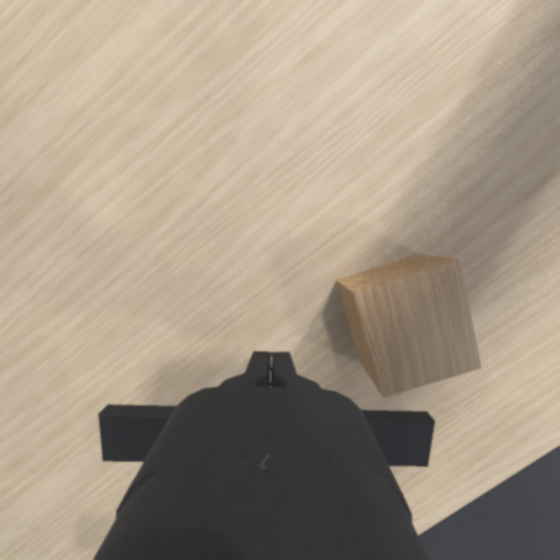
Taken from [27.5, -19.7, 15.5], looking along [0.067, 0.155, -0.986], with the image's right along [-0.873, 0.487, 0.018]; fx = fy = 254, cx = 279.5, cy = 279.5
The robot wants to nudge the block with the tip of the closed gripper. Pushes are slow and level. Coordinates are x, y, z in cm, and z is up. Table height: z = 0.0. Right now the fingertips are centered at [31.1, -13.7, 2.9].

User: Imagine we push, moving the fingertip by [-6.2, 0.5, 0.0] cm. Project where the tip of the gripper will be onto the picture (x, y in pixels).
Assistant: [379, 322]

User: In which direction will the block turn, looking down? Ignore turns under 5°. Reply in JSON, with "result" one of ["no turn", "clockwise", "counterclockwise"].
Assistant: {"result": "clockwise"}

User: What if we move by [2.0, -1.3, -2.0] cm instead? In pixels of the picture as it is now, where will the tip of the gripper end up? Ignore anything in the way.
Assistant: [231, 351]
